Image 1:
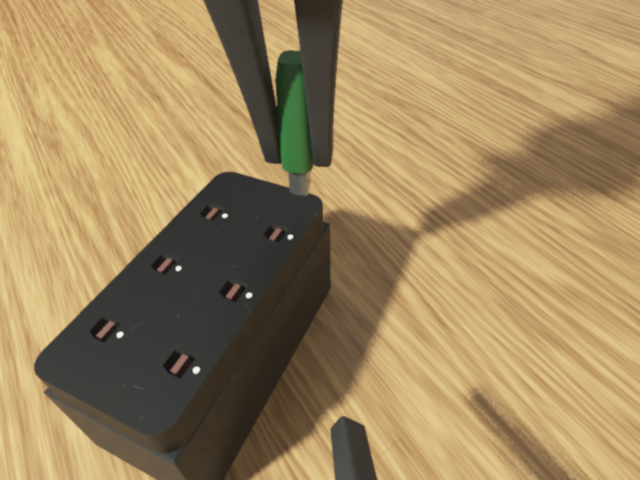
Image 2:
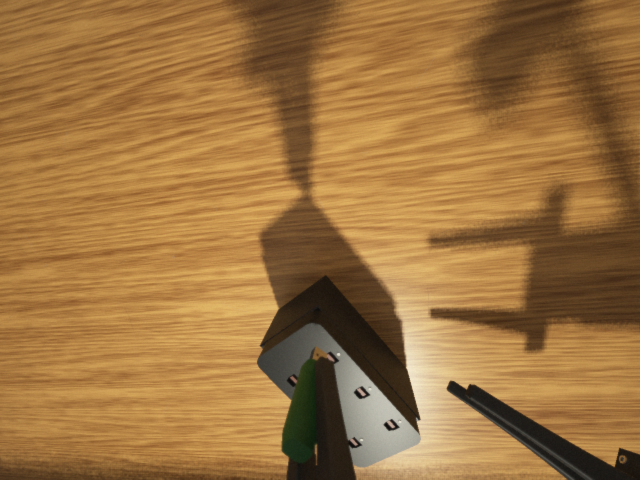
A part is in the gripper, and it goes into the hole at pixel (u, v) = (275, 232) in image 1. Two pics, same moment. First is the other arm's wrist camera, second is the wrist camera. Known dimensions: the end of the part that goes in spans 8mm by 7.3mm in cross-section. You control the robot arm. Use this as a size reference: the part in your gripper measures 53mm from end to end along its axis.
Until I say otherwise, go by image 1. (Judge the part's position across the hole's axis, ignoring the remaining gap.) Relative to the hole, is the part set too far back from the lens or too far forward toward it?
Too far back from the lens, 10.0 mm.

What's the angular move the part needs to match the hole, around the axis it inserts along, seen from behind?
16 degrees clockwise

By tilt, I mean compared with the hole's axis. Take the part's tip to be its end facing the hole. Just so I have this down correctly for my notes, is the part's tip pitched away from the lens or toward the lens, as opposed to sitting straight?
Toward

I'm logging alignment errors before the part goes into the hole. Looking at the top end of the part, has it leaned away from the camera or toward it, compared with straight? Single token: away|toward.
away

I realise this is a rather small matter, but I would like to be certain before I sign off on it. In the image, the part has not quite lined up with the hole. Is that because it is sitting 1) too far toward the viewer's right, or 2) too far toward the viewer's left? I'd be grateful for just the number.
1

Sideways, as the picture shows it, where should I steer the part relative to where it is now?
Further left
